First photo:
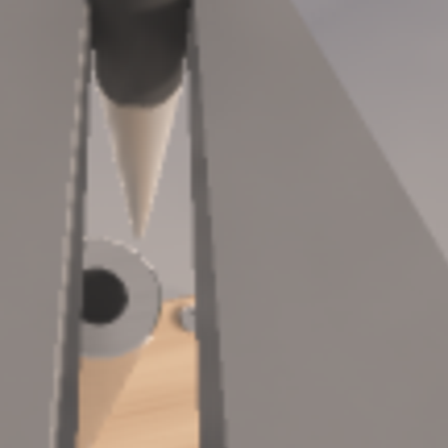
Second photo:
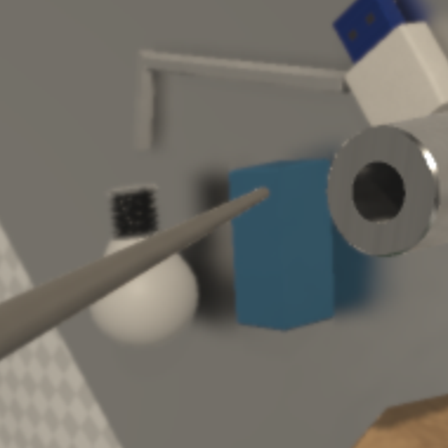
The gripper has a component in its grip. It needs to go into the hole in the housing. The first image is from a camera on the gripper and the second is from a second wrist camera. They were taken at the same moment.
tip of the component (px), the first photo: [138, 232]
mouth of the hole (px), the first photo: [97, 296]
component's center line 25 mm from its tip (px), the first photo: [138, 173]
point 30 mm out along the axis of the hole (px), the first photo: [132, 204]
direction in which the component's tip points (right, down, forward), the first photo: [-0.01, 0.47, 0.88]
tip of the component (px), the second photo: [264, 192]
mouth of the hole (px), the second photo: [377, 192]
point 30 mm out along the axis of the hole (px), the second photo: [190, 234]
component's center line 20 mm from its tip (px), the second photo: [144, 255]
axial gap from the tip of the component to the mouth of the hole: 18 mm
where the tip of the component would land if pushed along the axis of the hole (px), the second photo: [374, 169]
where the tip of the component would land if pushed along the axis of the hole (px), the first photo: [117, 285]
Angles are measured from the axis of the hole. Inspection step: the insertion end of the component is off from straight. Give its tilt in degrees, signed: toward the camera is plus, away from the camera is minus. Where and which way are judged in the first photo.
-11°
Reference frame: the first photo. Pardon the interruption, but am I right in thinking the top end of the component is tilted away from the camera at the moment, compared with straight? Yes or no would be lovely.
No
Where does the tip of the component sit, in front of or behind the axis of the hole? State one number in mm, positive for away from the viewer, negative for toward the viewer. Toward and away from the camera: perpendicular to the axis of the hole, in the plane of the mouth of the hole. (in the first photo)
2
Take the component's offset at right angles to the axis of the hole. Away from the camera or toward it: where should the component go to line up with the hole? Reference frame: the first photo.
Toward it
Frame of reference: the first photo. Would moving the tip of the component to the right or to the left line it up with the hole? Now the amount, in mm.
2 mm left
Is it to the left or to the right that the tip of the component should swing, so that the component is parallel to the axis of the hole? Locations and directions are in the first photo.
left
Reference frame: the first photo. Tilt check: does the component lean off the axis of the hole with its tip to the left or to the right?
right
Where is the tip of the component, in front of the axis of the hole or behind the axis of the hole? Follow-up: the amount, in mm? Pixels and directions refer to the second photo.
0 mm
